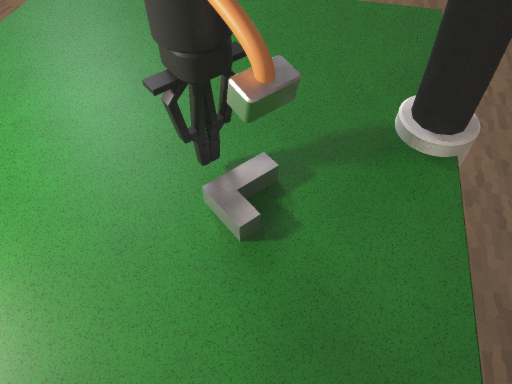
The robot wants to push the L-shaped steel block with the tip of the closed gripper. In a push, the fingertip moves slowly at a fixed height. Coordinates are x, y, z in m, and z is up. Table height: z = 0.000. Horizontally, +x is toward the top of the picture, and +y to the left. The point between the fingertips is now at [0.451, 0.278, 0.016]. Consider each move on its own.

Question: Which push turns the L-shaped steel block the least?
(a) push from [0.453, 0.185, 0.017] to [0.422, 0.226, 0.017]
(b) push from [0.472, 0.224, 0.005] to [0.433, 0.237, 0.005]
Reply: (a)
